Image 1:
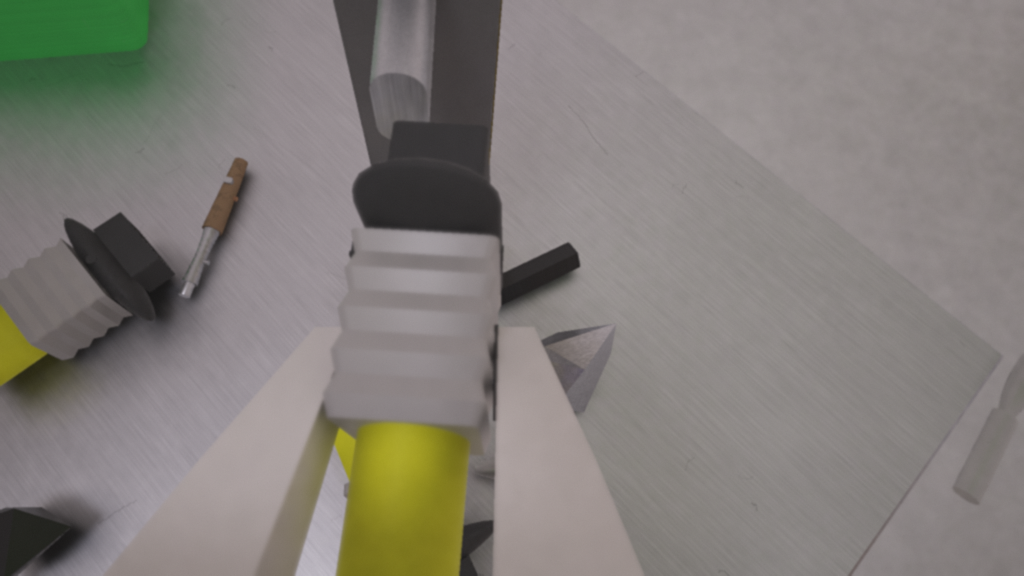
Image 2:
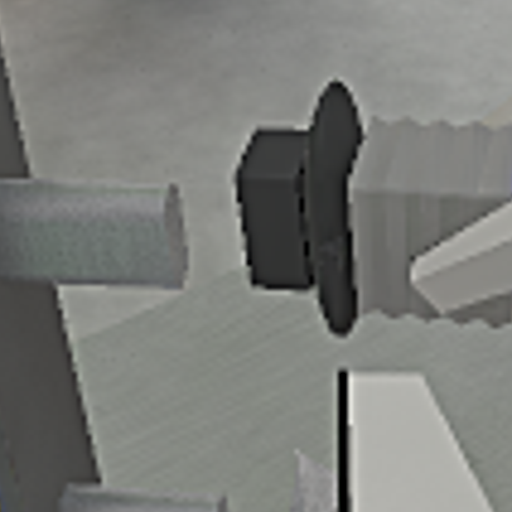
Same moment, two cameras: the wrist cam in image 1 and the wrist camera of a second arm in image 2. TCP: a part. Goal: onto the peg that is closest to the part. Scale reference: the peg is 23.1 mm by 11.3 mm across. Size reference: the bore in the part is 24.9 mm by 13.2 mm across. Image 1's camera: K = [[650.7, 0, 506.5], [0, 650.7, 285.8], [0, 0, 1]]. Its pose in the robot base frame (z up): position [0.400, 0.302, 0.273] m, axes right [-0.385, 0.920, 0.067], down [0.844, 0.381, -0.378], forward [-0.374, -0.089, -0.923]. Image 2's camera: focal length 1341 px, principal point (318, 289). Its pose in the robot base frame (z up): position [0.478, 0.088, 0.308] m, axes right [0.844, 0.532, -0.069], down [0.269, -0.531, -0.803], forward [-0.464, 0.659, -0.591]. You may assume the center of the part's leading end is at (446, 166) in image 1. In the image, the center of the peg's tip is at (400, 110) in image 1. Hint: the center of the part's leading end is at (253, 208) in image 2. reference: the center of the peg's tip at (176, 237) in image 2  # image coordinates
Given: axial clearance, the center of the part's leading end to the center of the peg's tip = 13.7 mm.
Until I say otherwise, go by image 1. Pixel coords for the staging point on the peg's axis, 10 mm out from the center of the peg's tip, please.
(397, 150)
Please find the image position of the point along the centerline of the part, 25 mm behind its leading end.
(433, 280)
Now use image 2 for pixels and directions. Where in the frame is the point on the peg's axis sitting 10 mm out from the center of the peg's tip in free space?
(225, 238)
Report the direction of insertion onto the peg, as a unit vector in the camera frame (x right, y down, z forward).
[-0.98, -0.04, 0.17]
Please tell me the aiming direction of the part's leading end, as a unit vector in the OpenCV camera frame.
[-0.97, -0.08, 0.22]
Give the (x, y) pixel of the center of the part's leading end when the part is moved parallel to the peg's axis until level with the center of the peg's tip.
(188, 206)
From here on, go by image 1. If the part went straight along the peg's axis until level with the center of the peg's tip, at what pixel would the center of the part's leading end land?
(449, 109)
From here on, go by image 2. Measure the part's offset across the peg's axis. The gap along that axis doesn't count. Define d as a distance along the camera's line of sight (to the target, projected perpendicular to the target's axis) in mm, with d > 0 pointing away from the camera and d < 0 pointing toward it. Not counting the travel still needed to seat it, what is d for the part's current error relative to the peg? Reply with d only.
7.9
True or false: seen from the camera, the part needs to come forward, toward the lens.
True
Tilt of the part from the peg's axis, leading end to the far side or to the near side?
far side
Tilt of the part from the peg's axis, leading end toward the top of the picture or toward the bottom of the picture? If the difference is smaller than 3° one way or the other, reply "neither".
neither
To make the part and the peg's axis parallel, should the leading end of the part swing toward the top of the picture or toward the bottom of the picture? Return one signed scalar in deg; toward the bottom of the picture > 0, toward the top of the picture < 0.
2
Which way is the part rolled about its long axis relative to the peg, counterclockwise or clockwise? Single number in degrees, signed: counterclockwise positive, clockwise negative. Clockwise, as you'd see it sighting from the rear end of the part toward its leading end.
4
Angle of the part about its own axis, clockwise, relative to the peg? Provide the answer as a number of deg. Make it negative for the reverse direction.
-4
